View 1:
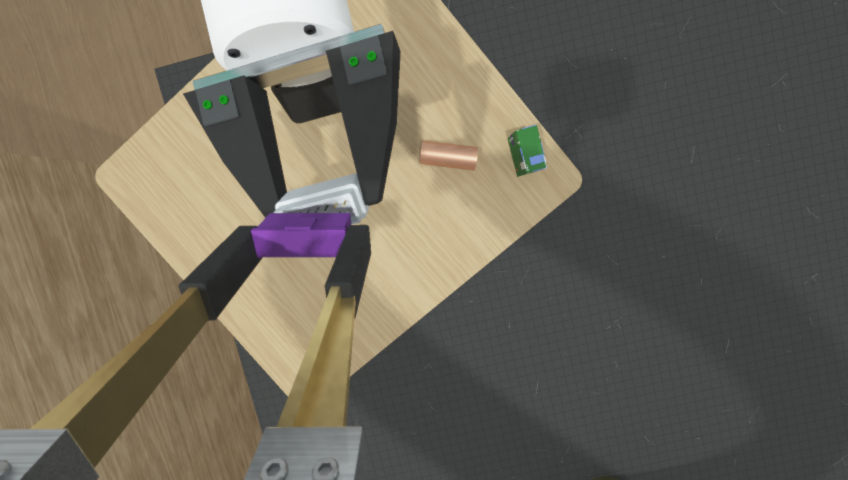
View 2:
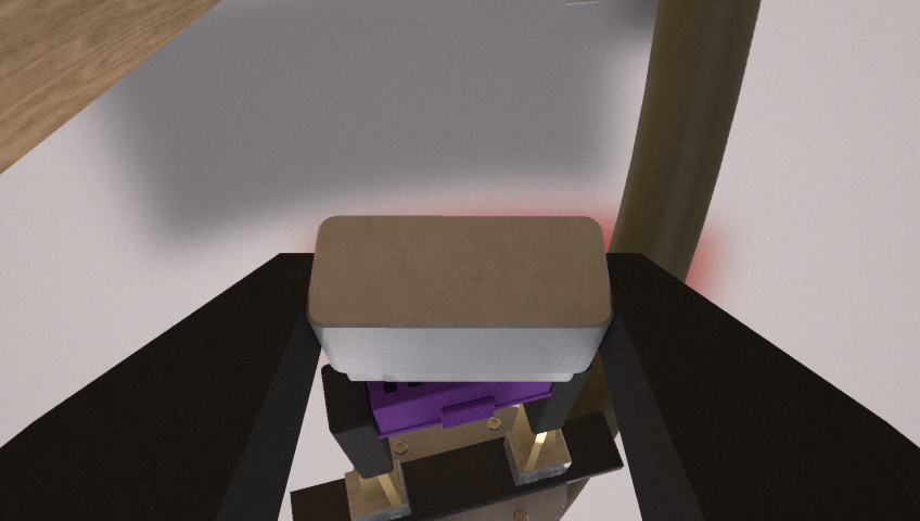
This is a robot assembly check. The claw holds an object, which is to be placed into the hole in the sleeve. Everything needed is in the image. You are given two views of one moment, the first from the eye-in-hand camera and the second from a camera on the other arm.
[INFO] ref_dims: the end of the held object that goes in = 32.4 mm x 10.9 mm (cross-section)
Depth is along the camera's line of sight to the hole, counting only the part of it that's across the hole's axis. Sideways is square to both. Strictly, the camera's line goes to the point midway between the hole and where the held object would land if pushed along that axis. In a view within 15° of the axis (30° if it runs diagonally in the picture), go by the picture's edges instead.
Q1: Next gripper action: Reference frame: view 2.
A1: Turn the object 14.4° counterclockwise, as seen from its rear end. Then push it straight in.
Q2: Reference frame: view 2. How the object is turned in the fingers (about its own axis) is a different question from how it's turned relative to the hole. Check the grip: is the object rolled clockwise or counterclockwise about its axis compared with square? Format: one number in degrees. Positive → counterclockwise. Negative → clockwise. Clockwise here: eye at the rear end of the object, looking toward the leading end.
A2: 0.0
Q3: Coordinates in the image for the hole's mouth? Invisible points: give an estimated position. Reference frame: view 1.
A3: (316, 218)
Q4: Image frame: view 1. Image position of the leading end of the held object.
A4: (312, 224)
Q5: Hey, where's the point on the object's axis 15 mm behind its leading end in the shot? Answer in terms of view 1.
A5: (301, 242)
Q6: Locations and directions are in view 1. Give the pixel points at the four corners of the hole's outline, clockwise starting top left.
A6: (275, 215), (348, 196), (357, 220), (286, 238)
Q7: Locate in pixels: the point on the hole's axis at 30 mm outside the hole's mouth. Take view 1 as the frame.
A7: (295, 253)
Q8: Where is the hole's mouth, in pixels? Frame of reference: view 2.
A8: (460, 341)
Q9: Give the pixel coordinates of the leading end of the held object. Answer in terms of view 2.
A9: (459, 357)
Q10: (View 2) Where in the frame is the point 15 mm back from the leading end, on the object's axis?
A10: (459, 386)
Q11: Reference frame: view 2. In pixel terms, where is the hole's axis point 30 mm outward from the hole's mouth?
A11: (460, 400)
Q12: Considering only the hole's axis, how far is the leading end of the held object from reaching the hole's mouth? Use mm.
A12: 6.7 mm
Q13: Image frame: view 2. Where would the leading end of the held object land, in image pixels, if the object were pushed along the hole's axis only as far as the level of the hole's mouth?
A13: (459, 341)
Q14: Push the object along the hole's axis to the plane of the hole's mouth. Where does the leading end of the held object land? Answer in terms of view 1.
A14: (316, 218)
